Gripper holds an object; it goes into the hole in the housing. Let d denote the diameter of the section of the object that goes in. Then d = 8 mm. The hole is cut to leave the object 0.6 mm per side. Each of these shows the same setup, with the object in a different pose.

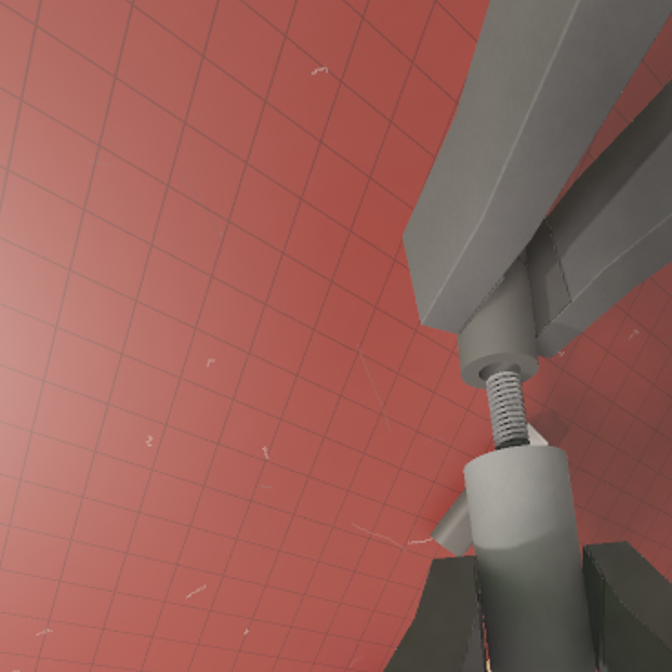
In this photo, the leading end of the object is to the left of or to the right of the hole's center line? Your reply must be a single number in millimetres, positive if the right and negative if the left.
0.6
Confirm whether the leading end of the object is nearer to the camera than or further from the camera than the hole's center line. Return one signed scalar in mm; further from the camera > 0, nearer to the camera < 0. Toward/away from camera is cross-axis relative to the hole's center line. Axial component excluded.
3.1

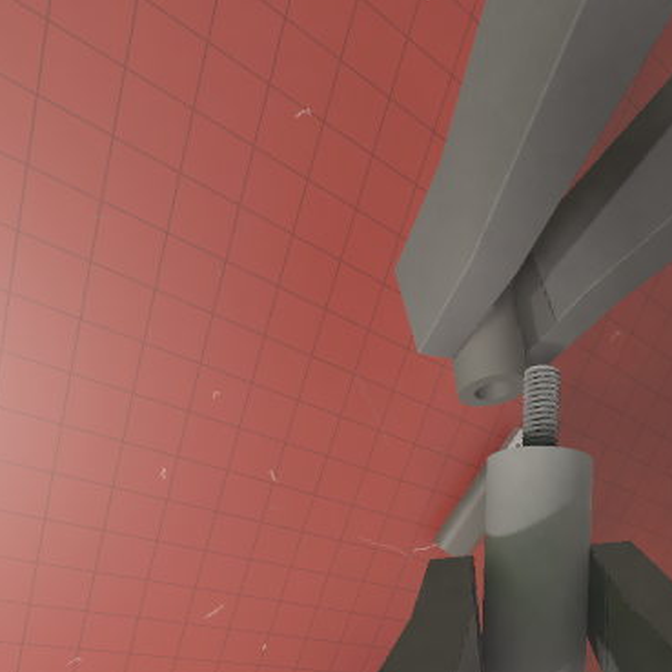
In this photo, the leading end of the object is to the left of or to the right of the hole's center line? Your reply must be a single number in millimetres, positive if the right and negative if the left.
11.3
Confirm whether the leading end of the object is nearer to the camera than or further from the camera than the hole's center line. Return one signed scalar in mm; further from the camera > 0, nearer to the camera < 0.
-6.2

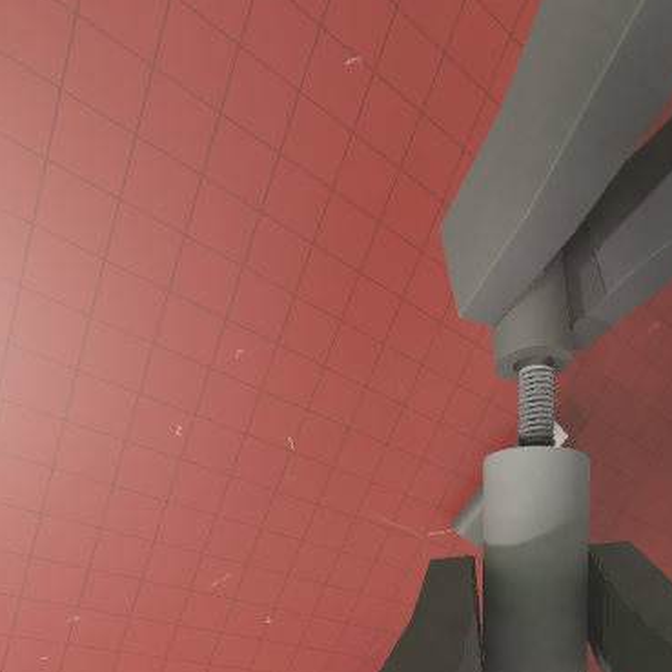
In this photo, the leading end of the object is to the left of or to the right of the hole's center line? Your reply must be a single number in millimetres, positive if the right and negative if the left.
0.6
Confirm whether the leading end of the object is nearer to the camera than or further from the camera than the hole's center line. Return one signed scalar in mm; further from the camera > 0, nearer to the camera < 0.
-1.3

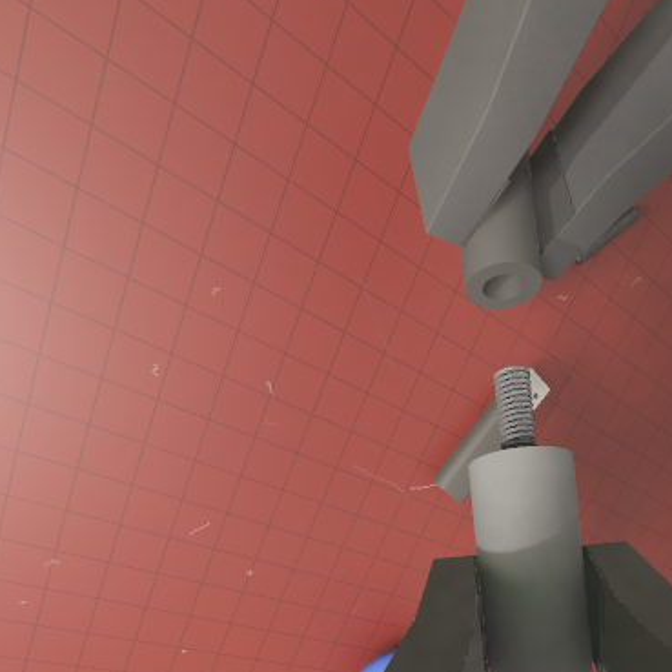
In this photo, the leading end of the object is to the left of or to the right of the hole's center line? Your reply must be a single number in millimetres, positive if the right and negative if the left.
0.0
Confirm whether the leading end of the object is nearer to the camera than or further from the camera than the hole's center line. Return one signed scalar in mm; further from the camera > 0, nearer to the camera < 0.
0.0
